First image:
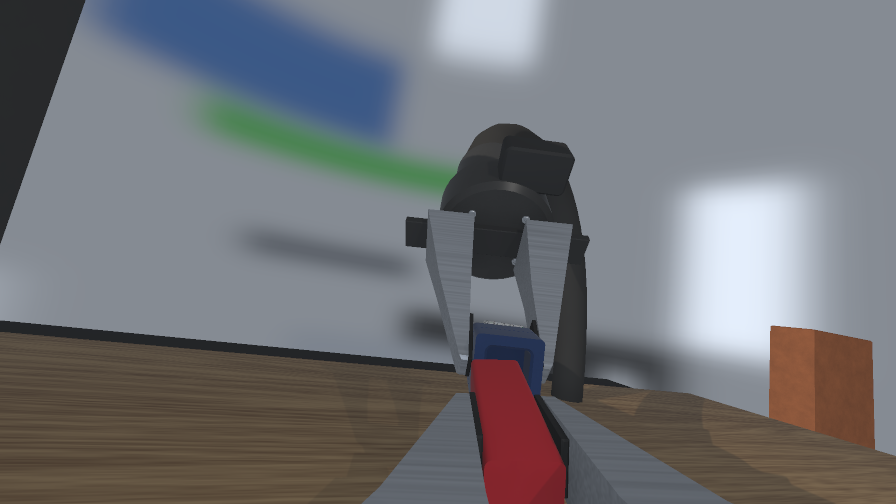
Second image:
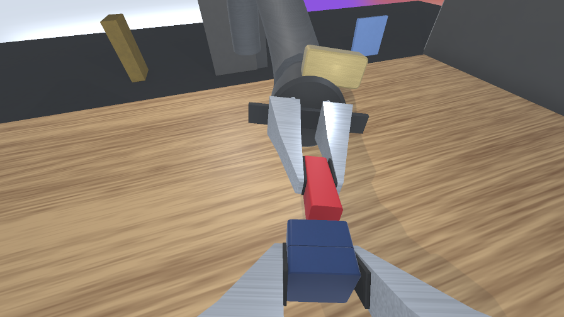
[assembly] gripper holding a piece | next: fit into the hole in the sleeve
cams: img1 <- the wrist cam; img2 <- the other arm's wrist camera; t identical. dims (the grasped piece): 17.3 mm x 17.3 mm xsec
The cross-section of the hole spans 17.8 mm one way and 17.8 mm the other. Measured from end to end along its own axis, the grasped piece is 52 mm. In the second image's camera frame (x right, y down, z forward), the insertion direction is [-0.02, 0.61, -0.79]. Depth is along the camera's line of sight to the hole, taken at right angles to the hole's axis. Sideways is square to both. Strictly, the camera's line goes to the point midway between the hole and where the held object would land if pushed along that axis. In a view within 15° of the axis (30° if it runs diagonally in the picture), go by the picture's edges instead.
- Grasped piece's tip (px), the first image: (494, 382)
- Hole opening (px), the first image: (507, 371)
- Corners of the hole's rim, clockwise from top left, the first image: (487, 346), (531, 351), (527, 396), (483, 391)
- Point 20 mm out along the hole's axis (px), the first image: (517, 390)
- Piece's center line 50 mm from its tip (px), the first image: (521, 490)
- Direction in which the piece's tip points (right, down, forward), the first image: [0.01, -0.10, 1.00]
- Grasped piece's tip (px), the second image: (324, 218)
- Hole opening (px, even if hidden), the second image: (314, 237)
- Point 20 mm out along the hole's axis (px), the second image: (310, 205)
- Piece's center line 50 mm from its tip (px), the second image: (313, 167)
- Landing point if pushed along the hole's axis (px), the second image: (327, 238)
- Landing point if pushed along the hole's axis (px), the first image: (490, 371)

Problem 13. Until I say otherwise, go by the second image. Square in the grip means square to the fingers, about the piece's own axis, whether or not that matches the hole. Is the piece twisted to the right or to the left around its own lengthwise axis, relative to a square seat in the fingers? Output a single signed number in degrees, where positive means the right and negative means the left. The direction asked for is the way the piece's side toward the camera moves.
+1

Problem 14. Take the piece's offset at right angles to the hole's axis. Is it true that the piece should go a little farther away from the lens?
No

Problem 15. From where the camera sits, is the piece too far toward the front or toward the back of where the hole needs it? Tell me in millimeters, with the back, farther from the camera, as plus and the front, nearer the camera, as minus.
+2 mm

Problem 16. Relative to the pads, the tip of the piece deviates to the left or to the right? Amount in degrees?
0°

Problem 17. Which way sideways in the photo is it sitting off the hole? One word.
right

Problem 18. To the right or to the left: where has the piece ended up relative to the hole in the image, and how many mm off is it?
To the right, 7 mm

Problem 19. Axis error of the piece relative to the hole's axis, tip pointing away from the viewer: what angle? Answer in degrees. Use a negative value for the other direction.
-7

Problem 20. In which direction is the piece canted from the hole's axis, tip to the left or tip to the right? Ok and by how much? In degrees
Right, 2°

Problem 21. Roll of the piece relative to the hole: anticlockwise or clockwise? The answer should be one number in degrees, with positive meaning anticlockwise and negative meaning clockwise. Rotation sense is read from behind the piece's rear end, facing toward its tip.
+5

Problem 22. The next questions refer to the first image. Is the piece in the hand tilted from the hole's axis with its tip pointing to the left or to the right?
Right

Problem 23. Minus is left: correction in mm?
6 mm

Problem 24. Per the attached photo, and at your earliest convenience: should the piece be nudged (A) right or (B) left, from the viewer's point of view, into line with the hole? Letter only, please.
A
